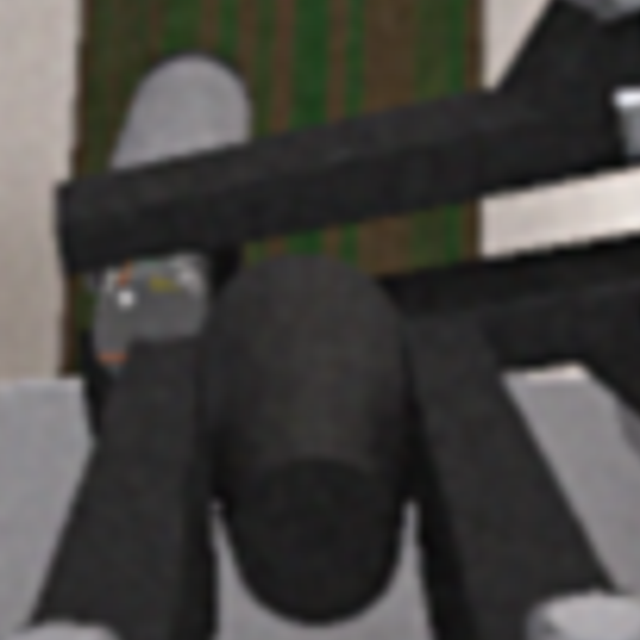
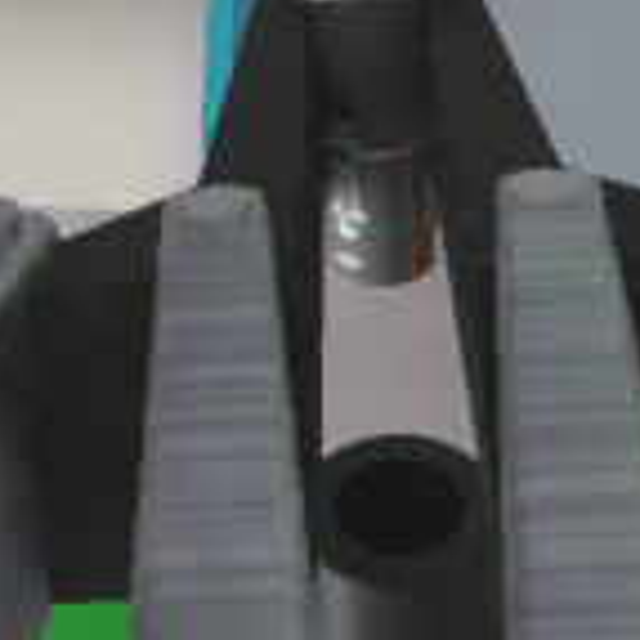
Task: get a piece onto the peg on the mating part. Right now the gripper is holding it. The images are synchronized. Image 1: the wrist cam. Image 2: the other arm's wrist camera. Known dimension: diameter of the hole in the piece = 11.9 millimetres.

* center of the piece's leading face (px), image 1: [302, 359]
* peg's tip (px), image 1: [149, 333]
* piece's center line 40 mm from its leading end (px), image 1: [315, 532]
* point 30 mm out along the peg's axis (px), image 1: [129, 437]
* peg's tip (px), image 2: [382, 254]
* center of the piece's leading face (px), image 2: [399, 504]
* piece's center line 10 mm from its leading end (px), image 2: [405, 605]
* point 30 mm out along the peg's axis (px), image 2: [398, 530]
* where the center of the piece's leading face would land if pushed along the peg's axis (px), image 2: [390, 347]
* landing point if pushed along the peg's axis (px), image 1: [299, 311]

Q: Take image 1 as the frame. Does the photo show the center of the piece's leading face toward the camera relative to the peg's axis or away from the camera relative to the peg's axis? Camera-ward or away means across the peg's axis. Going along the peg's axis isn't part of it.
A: toward

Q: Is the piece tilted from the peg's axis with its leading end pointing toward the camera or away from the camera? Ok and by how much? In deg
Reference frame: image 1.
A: 0°

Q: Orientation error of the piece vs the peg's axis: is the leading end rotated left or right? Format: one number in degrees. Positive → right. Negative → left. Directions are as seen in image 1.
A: 0
